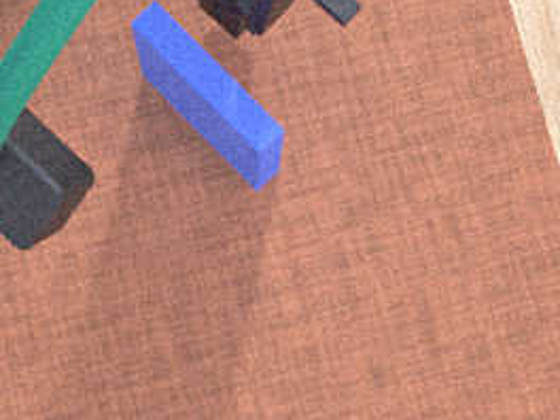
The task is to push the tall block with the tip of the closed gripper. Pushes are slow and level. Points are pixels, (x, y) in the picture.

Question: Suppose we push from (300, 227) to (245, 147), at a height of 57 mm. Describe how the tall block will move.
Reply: It slides along with almost no turn.
